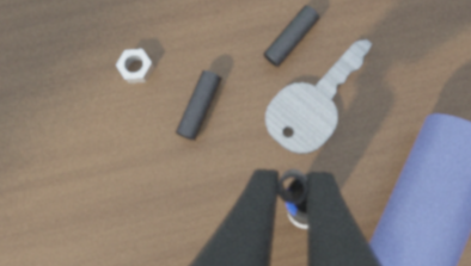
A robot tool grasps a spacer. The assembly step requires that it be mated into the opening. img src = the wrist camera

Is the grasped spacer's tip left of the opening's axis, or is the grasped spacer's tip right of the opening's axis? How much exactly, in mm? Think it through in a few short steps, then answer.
Tip at (293, 182), opening at (308, 196)
Gap along the axis ≈ 0.9 mm
Pushed straight in, it lands at (293, 182)
Its miss has a component of 15.1 px left
Scale that way ≈ 3.81 px/mm
Offset = 15.1 / 3.81 = 4.0 mm
Final answer: left, 4.0 mm
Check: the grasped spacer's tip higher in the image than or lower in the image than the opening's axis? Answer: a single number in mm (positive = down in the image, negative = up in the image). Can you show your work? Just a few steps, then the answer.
Tip at (293, 182), opening at (308, 196)
Gap along the axis ≈ 0.9 mm
Pushed straight in, it lands at (293, 182)
Its miss has a component of 14.0 px up in the image
Scale that way ≈ 3.81 px/mm
Offset = 14.0 / 3.81 = 3.7 mm
Final answer: -3.7
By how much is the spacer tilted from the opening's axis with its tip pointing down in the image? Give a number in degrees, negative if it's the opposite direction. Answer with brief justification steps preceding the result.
Tip at (293, 182)
20 mm back along its center line: (292, 188)
If it were straight, that would be at (292, 170)
The difference has a component of 17.7 px down in the image
At about 4.37 px/mm, that's 17.7 / 4.37 = 4.1 mm
Its top leans asin(4.1 / 20) = 12° that way, so its tip points up in the image
Final answer: -12
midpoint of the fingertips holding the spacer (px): (293, 179)
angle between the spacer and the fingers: 17°
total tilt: 12°
